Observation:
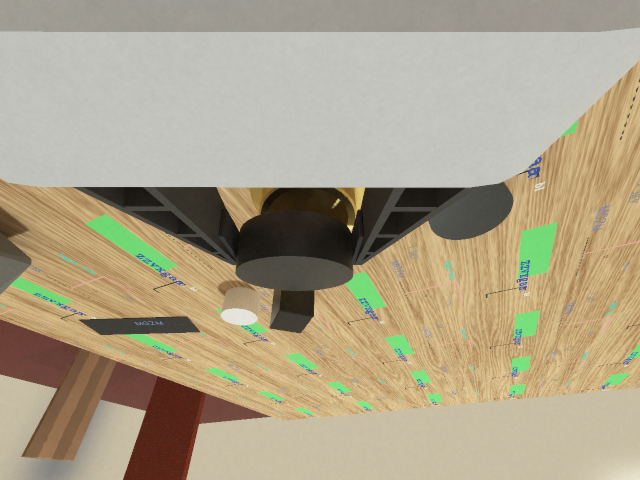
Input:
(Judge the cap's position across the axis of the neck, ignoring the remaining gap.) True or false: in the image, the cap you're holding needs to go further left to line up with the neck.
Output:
False
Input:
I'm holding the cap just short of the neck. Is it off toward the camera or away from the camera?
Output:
It's off away from the camera.
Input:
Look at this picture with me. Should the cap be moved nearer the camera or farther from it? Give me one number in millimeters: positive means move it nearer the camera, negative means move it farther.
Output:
+1.9 mm
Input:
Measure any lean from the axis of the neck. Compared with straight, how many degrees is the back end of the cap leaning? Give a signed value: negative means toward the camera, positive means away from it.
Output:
+18°
